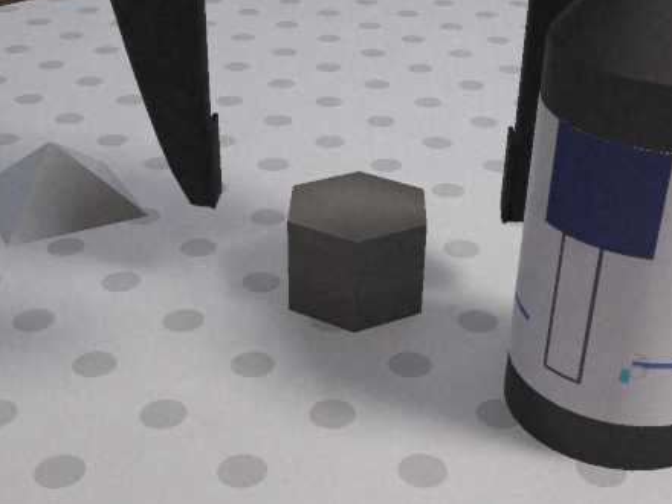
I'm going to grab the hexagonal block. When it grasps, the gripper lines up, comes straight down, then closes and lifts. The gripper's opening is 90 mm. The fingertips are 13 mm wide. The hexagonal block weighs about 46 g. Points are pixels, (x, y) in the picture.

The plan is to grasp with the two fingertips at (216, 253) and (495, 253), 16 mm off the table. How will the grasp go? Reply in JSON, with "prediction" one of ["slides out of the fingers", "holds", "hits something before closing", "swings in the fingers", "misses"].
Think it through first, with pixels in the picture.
Way in: clear.
The fingers overlap it by 17 mm from their tips.
Width at the pads: 43 mm
Once gripped, the pads press on it head-on.
Weight: about 46 g
Center of mass: (356, 249), 2 mm horizontally from the middle of where it's gripped
The pads can hold that.
Answer: {"prediction": "holds"}
